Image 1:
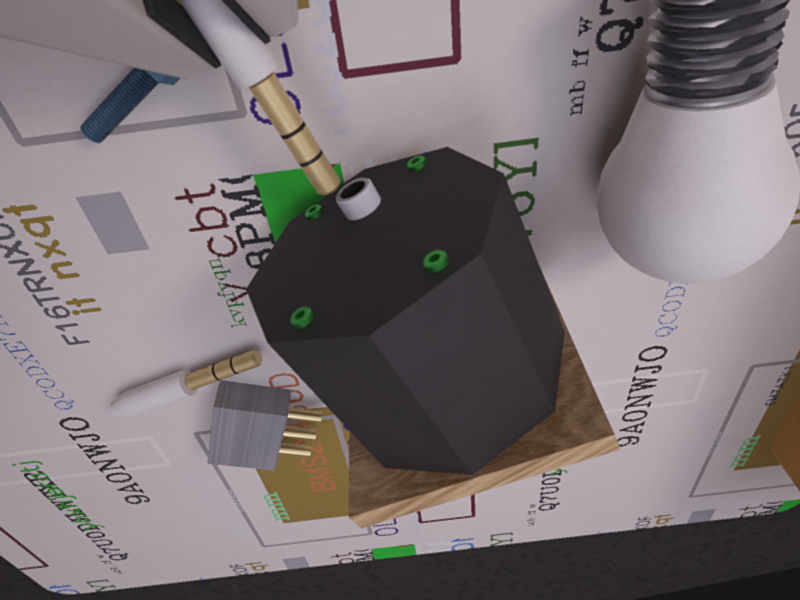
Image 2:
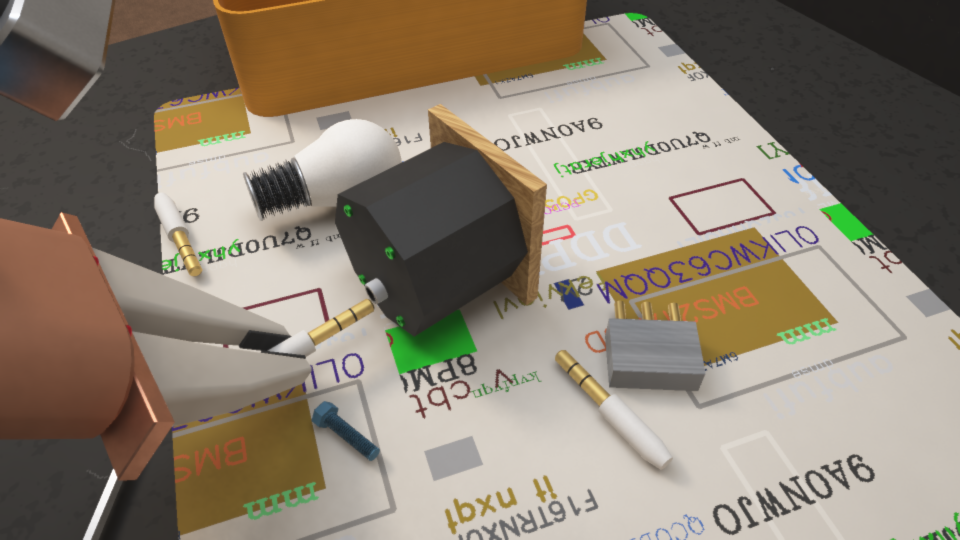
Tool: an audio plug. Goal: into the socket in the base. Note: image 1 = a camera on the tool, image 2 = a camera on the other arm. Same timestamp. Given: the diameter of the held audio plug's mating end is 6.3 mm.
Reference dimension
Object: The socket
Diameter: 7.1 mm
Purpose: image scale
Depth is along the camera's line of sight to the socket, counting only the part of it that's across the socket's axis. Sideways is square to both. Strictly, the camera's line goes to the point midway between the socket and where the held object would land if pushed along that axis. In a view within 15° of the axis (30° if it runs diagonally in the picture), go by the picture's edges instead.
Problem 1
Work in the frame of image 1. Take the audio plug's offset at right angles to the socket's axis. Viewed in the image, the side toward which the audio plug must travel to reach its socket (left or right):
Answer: Right
